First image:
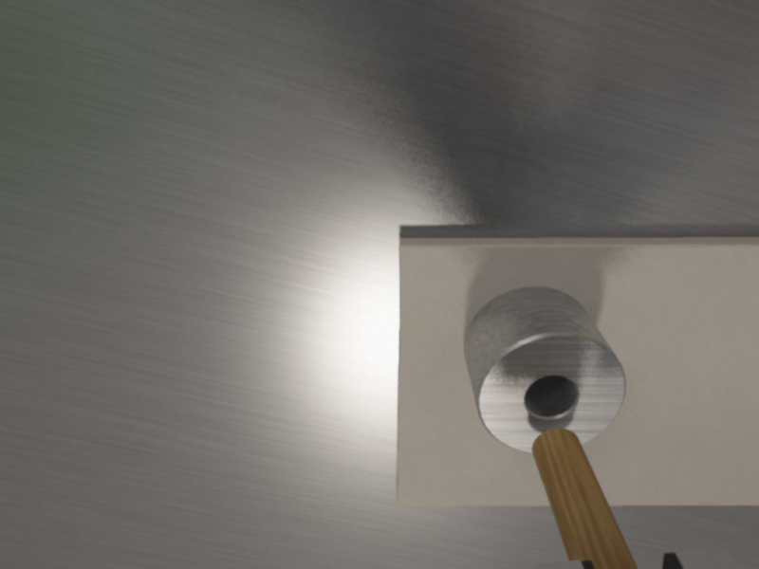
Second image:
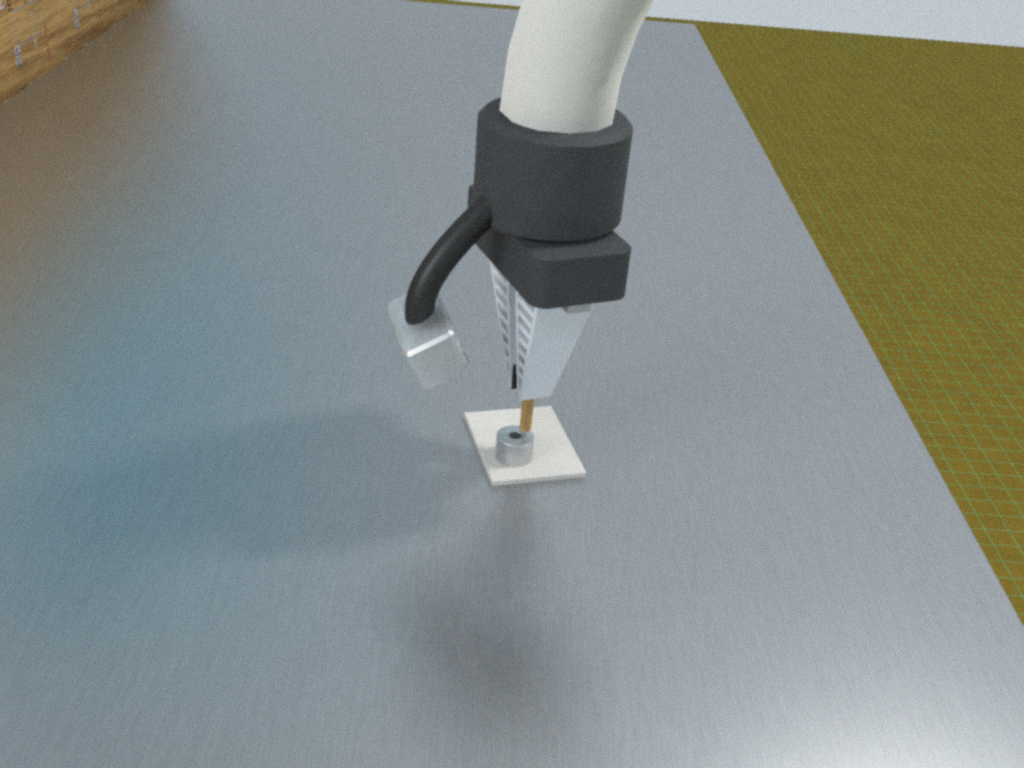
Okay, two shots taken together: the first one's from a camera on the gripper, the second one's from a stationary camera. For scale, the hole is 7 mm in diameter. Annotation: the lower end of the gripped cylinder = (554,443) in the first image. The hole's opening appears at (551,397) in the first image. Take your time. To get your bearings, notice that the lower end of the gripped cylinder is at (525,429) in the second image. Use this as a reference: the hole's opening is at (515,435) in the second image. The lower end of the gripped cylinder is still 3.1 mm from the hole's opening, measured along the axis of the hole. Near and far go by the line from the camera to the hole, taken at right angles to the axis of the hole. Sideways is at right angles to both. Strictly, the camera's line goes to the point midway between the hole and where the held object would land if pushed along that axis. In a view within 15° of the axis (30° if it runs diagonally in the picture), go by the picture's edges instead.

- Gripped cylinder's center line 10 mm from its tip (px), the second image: (526,413)
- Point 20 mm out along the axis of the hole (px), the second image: (518,403)
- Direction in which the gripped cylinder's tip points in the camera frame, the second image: [-0.07, 0.85, 0.52]

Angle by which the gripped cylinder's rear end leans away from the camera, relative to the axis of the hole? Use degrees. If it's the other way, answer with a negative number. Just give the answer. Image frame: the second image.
0
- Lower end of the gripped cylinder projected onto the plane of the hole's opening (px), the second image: (524,434)
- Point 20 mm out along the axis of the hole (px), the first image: (601,513)

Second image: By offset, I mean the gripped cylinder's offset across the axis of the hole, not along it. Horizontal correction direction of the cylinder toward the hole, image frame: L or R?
L

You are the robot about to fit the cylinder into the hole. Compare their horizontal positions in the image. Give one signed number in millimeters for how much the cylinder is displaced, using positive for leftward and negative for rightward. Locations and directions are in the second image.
-5.0 mm
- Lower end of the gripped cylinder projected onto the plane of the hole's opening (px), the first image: (548,428)

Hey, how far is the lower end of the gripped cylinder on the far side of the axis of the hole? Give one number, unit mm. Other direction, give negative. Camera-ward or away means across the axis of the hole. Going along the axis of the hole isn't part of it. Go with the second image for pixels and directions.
1.9

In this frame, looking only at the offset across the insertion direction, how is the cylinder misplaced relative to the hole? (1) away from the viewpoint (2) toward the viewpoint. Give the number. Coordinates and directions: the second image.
1
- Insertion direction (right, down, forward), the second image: [-0.07, 0.85, 0.52]
